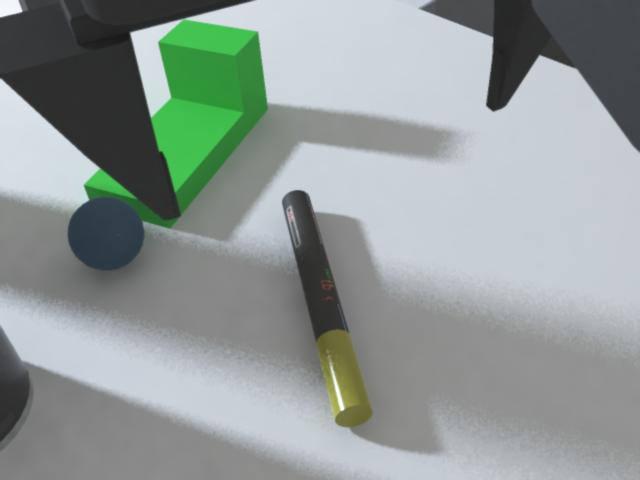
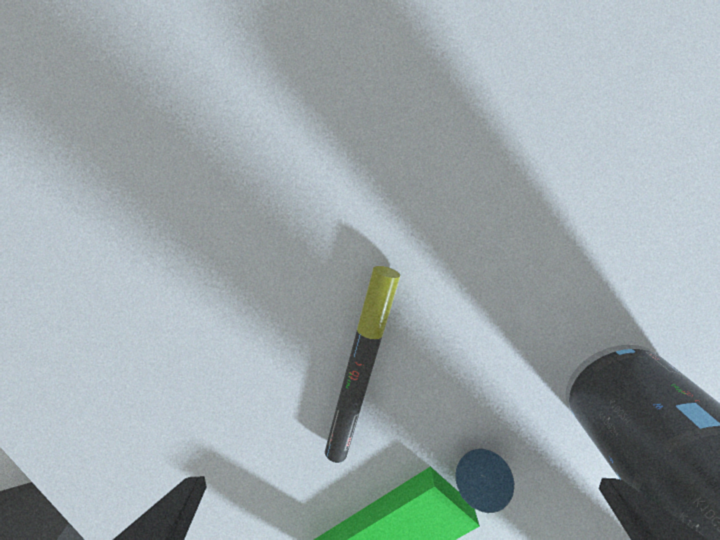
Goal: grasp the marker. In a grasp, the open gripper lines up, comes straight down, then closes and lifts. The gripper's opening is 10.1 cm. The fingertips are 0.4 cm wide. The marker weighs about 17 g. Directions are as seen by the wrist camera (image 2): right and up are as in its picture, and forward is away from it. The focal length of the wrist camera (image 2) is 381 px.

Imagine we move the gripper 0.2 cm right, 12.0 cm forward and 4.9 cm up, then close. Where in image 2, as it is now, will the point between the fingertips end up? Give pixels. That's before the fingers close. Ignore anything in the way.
(383, 279)

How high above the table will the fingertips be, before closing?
0.8 cm

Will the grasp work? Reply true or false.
true

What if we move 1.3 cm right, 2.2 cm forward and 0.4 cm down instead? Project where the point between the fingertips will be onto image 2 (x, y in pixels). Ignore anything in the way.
(436, 453)

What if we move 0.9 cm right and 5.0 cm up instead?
(437, 285)

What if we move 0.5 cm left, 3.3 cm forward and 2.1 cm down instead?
(376, 487)

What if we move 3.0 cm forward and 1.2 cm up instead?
(393, 395)

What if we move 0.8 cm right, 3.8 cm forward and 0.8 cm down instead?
(411, 443)

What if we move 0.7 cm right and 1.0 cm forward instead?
(424, 462)

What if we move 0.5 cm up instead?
(401, 460)

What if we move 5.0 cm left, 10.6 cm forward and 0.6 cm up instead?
(286, 360)
